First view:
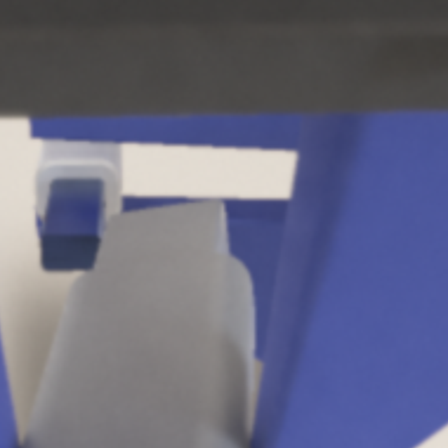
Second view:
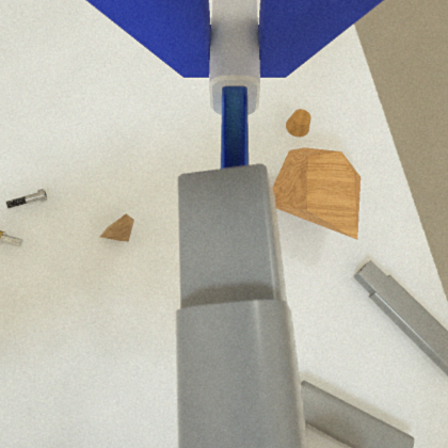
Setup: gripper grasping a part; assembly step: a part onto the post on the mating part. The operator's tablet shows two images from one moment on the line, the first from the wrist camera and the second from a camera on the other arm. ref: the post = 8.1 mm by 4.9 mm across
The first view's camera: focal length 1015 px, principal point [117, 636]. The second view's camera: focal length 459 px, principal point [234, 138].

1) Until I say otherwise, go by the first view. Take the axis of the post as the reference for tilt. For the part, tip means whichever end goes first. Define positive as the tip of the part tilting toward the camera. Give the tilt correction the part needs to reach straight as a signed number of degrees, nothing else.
-4.5

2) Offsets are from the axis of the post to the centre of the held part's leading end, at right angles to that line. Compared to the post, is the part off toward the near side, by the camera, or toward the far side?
Toward the near side, 1.1 mm.

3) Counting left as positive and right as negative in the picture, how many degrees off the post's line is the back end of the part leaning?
5.7°

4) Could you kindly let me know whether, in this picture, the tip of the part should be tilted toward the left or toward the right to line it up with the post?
The tip should be tilted toward the left.

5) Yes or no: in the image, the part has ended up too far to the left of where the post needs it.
No

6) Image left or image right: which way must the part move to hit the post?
Image left

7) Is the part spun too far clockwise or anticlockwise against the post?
anticlockwise
